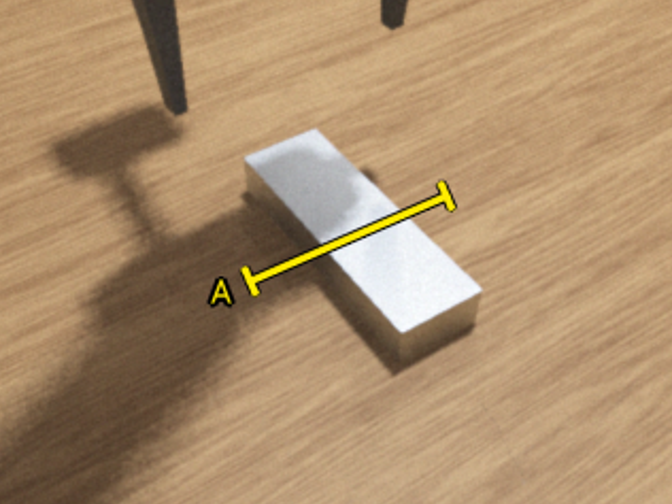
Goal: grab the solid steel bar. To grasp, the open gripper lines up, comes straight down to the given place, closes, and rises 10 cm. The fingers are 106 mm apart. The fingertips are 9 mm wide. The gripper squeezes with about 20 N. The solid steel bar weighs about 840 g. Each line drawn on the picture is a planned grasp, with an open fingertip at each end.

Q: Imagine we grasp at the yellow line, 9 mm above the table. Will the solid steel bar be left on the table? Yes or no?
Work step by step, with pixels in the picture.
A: Open fingertips: [250, 281] and [446, 196]
Way in: clear.
The fingers overlap it by 12 mm from their tips.
Width at the pads: 40 mm
Once gripped, the pads press on it head-on.
Weight: about 840 g
Center of mass: [352, 234], 1 mm horizontally from the middle of where it's gripped
The pads can hold that.
Answer: No
